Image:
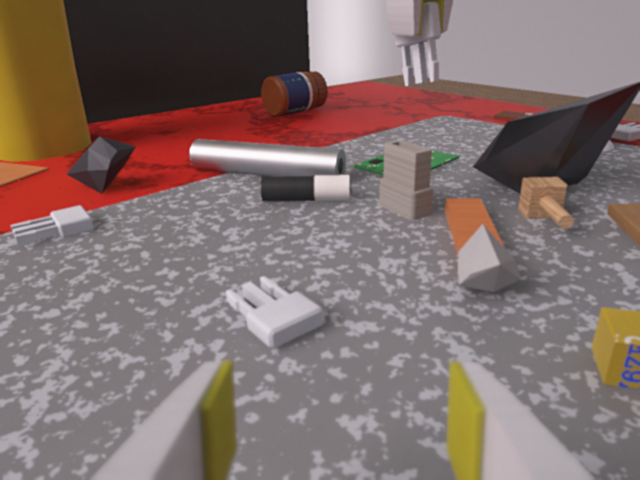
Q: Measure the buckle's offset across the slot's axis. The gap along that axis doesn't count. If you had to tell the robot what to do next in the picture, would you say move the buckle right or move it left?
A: I'd say move it left.
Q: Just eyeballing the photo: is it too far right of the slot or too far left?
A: It's too far right.
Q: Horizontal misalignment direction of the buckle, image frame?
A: right
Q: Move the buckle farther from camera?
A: No
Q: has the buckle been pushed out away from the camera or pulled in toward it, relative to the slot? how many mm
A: pushed out away from the camera, 5.8 mm
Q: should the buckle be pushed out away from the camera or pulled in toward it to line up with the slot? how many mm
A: pulled in toward the camera, 5.8 mm
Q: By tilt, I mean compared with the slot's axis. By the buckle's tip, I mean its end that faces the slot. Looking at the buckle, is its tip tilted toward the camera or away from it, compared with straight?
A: toward
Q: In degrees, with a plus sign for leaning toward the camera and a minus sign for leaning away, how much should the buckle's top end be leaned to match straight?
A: +10°
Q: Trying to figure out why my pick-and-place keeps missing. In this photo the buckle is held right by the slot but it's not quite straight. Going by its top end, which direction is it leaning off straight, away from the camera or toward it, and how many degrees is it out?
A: Away from the camera, 10°
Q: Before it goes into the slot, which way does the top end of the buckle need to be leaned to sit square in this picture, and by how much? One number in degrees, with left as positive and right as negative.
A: -8°
